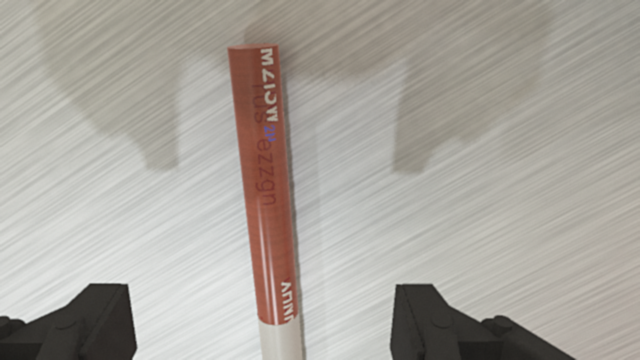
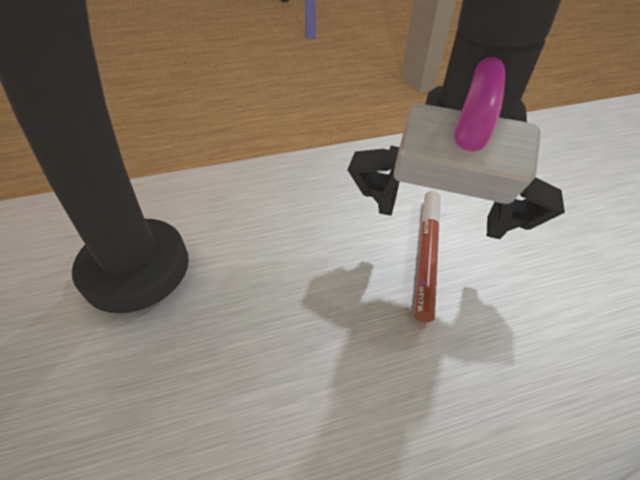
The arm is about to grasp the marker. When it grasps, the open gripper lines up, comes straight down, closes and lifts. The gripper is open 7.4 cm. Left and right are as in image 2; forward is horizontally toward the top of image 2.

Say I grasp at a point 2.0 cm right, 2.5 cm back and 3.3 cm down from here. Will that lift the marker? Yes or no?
No
